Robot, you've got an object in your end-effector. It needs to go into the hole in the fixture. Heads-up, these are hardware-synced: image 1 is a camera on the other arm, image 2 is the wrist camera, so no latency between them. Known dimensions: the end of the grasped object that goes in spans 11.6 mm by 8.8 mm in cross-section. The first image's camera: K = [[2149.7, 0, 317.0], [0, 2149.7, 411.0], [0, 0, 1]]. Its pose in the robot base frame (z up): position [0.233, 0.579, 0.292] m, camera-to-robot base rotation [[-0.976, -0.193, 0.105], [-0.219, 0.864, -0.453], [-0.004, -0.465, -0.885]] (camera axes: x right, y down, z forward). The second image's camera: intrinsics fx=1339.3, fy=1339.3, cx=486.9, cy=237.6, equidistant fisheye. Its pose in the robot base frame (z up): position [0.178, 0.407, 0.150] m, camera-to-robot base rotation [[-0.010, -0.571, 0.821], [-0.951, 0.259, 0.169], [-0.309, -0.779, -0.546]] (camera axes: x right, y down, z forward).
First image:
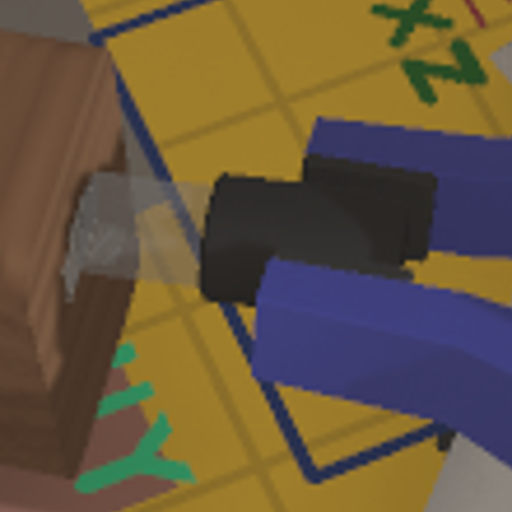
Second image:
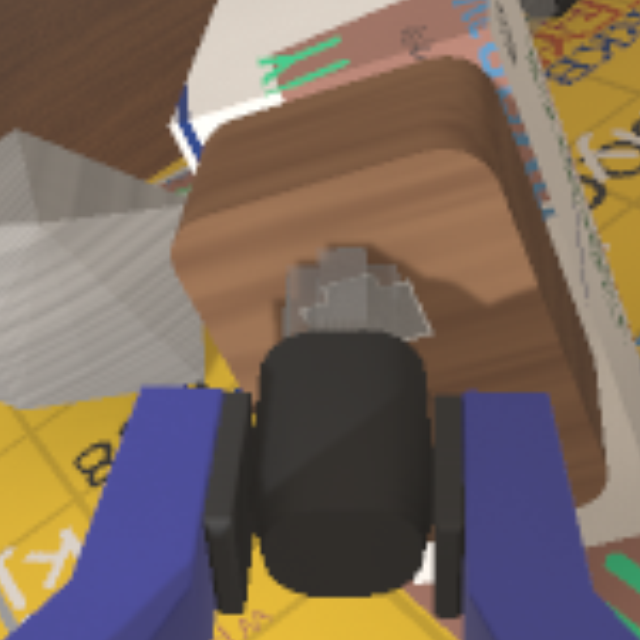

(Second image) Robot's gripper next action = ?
Tilt the object's tail end 4 deg left, pivoting on its tip. Roll it 20 deg counterclockwise, as seen from its tail end. Shift the object 2.9 mm right and 5.3 mm to the far side. Then slide it straight in.
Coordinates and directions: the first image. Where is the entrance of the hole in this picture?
[80, 243]
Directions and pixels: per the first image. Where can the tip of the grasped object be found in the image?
[87, 221]
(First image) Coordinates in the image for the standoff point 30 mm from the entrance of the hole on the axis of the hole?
[316, 289]
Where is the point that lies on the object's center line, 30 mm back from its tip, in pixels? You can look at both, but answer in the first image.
[332, 251]
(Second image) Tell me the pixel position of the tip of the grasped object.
[343, 289]
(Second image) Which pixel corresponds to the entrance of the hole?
[366, 321]
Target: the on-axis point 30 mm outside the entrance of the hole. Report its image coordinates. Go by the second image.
[347, 521]
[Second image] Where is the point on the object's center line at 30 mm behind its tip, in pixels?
[342, 485]
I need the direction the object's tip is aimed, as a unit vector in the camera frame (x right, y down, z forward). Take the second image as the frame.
[-0.08, -0.55, 0.83]
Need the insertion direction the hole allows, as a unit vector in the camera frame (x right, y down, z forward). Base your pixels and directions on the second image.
[-0.01, -0.57, 0.82]
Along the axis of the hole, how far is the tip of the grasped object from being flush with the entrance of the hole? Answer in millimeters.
1.7 mm
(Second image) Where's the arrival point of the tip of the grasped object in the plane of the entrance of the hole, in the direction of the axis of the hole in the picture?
[344, 280]
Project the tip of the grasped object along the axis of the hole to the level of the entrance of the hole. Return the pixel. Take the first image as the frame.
[74, 218]
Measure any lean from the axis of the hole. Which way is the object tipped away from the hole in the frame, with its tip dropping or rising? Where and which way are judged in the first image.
dropping
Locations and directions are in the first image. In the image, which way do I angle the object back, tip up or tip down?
Tip up
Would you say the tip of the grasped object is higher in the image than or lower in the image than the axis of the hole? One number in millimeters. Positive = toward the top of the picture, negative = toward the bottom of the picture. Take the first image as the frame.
2.9
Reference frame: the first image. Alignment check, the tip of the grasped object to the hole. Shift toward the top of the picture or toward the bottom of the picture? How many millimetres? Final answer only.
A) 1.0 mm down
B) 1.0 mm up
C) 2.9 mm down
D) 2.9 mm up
C
